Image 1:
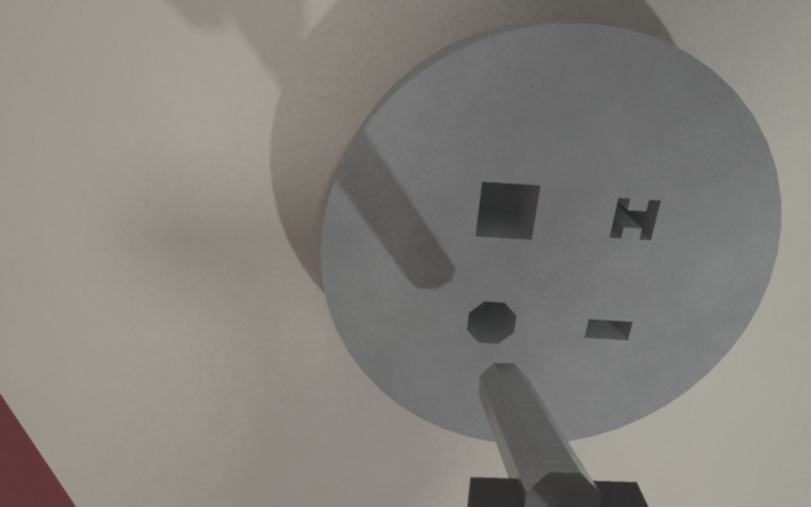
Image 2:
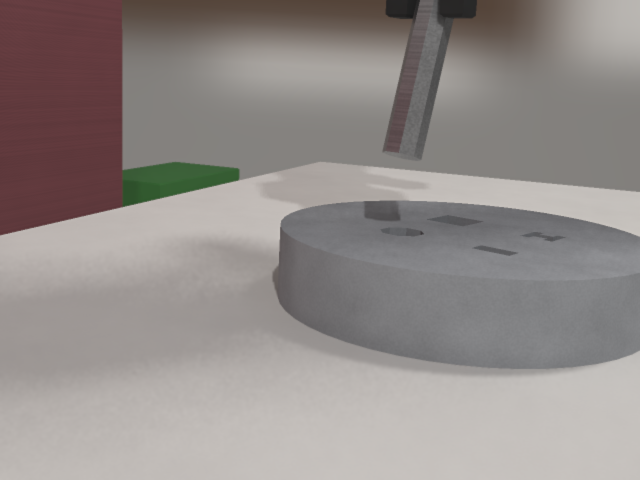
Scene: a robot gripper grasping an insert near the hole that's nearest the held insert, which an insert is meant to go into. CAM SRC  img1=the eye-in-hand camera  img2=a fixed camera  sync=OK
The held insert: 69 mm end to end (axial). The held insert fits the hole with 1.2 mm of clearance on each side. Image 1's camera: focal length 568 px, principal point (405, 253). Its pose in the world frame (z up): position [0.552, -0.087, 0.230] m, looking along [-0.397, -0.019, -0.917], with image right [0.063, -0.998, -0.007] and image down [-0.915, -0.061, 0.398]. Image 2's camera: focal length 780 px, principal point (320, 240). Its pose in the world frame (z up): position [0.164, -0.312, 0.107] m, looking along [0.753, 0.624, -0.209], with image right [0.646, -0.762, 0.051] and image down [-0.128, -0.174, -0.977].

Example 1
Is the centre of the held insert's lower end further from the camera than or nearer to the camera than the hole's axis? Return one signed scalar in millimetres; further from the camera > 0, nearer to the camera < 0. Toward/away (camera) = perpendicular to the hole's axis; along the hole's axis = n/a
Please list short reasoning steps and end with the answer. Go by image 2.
Image 2: leading end at (401, 156), hole at (402, 231)
Image 1: leading end at (502, 385), hole at (491, 322)
Let g be the gap along the axis, d the offset away from image 2's camera, and s the offset to the right in image 2
s ≈ -2.5 mm
In image 2 it looks 31.9 mm out along the axis: 0.98 g + 0.19 d = 31.9
In image 1 it looks 20.9 mm out along the axis: 0.52 g - 0.83 d - 0.21 s = 20.9
Solving: g = 33.3 mm, d = -3.7 mm
=> -3.7
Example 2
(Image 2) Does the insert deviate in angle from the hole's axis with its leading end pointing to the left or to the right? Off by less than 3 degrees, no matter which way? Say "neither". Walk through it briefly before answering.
Leading end at (401, 156)
50 mm back along its center line: (428, 40)
If it were straight, that would be at (410, 34)
The difference has a component of 18.2 px to the right
At about 2.42 px/mm, that's 18.2 / 2.42 = 7.5 mm
Its rear end leans asin(7.5 / 50) = 9° that way, so its leading end points to the left
=> left
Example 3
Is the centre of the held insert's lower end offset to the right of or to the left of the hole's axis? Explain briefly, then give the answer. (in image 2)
Leading end at (401, 156), hole at (402, 231)
Gap along the axis ≈ 33.2 mm
Pushed straight in, it lands at (396, 232)
Its miss has a component of 5.9 px to the left
Scale that way ≈ 2.31 px/mm
Offset = 5.9 / 2.31 = 2.6 mm
=> left
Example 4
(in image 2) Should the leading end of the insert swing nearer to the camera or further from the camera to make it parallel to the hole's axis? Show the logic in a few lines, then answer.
If it were straight, the insert would be seen about 84° from end-on
It's seen about 97° from end-on
Its rear end leans 97 - 84 = 13° further from the camera, so its leading end points nearer to the camera
=> further
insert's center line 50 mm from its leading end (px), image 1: (540, 461)
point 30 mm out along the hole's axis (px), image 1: (503, 368)
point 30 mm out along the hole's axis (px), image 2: (407, 163)
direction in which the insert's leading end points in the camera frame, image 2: [-0.22, 0.97, 0.00]
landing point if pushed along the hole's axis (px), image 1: (489, 333)
